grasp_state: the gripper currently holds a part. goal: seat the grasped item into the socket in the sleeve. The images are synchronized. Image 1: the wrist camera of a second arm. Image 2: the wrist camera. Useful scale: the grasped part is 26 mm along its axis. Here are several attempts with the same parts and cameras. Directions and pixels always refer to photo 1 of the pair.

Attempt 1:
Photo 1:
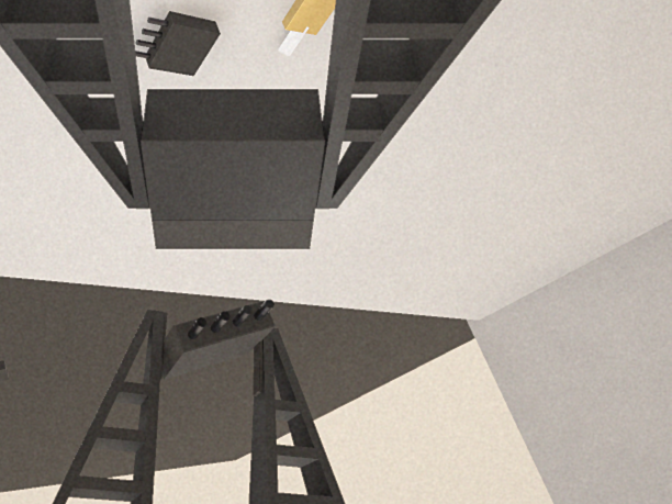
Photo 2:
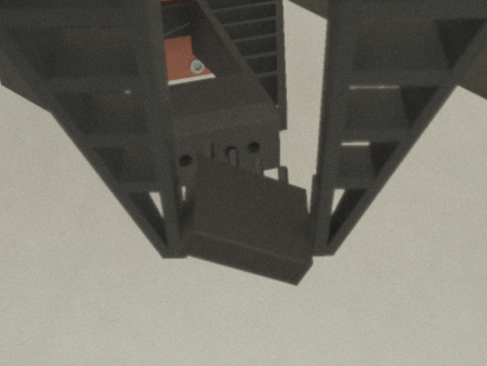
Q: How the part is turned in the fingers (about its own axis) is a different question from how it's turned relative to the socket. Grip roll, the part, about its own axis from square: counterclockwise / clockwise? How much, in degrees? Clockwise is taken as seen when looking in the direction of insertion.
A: Clockwise, 24°
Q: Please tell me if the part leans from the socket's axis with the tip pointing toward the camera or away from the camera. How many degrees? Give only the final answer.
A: Toward, 11°
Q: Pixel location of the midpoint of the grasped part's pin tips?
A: (236, 312)

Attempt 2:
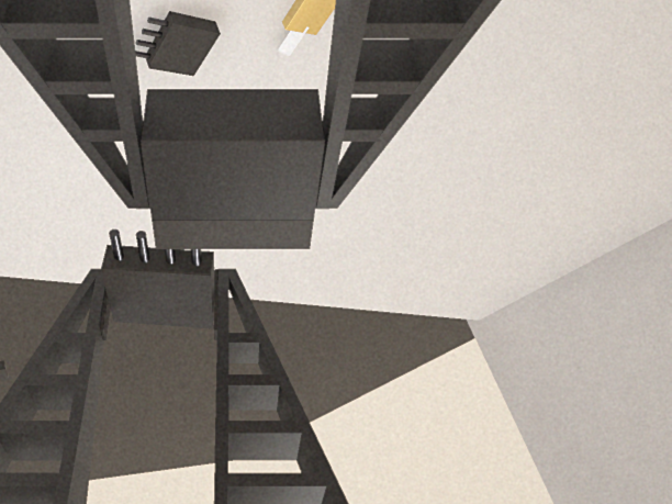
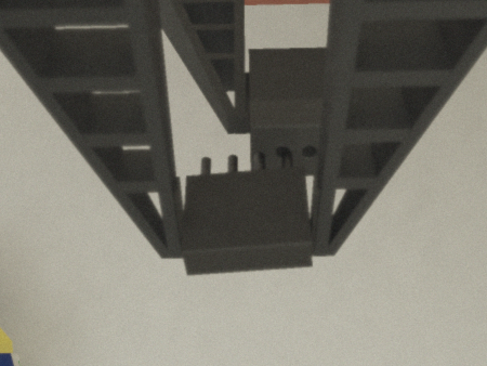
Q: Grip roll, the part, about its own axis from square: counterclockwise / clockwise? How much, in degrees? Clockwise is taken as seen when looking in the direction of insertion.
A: Counterclockwise, 5°
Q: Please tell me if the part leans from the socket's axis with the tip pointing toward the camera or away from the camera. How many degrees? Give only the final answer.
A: 0°
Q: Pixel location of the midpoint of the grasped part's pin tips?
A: (154, 235)
